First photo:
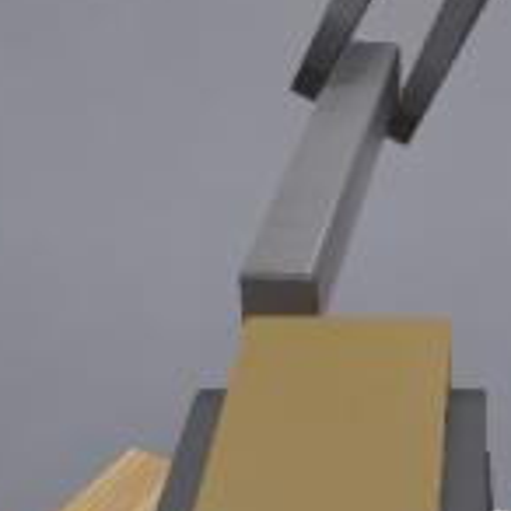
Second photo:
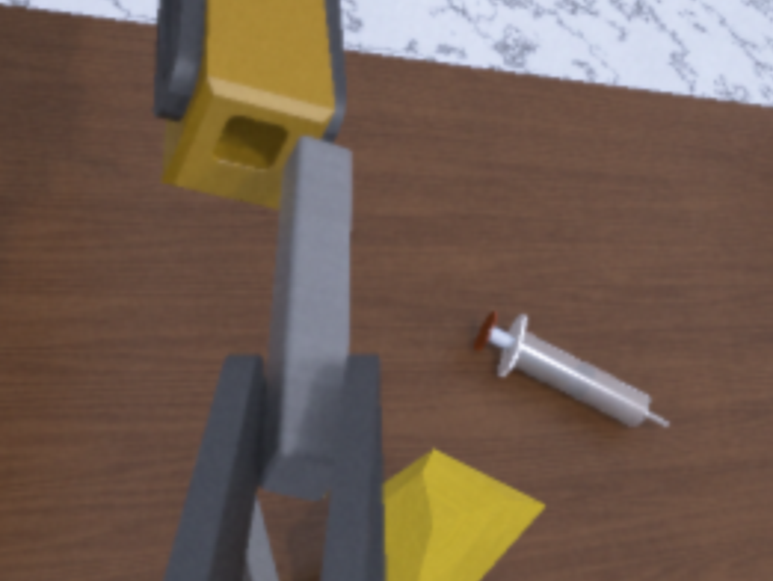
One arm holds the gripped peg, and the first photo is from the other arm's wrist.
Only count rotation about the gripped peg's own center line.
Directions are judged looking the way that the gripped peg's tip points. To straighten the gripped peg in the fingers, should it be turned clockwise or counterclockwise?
Counterclockwise
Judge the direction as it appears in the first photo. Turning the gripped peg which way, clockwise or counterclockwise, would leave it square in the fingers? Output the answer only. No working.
Clockwise
